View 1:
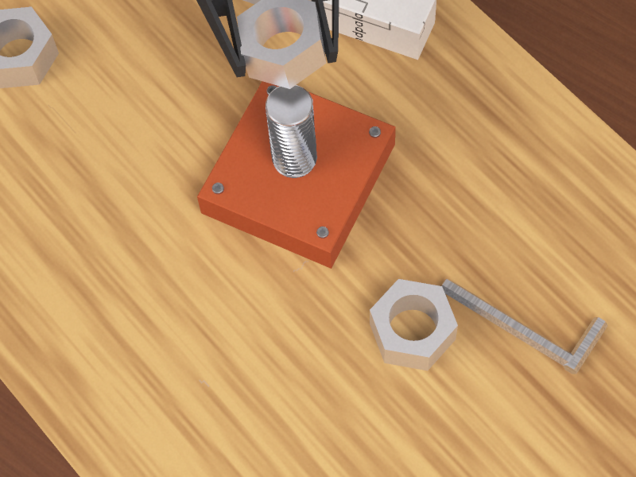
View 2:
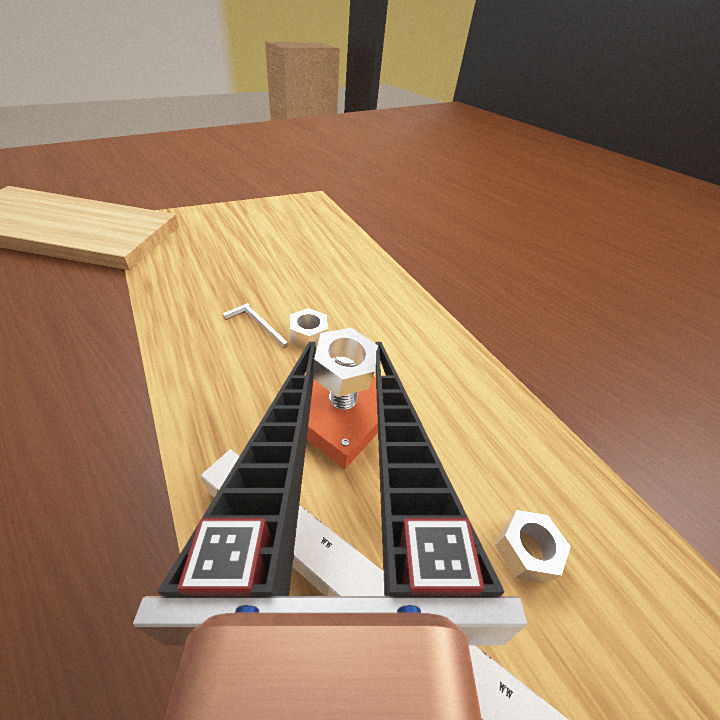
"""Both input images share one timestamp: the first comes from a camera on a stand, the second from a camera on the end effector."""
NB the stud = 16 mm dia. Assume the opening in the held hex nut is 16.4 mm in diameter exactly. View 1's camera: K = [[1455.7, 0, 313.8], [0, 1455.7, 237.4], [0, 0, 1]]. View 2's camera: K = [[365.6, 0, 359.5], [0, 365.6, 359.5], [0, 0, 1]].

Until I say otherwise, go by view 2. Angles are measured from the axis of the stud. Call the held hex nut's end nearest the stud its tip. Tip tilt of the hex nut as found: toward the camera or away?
As found, the tip is tilted 4° away from the camera.
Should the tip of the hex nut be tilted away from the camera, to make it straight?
No
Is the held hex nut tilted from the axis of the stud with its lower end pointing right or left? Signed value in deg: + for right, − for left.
-6
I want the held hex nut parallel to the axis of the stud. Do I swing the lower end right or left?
right
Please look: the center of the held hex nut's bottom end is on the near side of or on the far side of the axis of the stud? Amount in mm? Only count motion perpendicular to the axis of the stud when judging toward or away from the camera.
16.8 mm to the near side
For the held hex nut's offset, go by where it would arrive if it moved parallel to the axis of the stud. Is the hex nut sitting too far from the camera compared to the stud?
No
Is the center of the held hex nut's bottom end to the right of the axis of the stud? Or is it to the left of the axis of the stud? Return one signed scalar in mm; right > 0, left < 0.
-1.9
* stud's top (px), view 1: (289, 104)
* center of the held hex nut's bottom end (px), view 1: (285, 52)
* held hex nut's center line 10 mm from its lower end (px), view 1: (280, 34)
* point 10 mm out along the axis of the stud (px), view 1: (287, 88)
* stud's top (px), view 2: (347, 352)
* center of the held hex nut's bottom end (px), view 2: (342, 370)
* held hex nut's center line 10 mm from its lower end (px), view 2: (345, 357)
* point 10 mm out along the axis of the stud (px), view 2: (349, 337)
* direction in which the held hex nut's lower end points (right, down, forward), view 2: [-0.19, 0.62, 0.76]
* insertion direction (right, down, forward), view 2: [-0.09, 0.69, 0.72]
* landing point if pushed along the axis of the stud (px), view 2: (341, 377)
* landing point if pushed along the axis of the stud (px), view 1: (286, 59)
